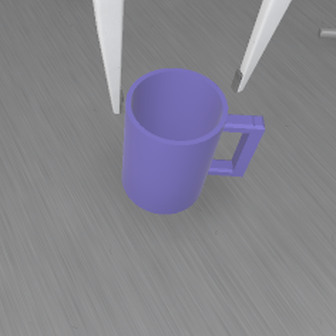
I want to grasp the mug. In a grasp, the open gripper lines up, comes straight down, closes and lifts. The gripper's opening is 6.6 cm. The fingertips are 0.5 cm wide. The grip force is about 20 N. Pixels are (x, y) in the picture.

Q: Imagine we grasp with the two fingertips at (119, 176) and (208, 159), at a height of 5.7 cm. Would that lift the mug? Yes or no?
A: No
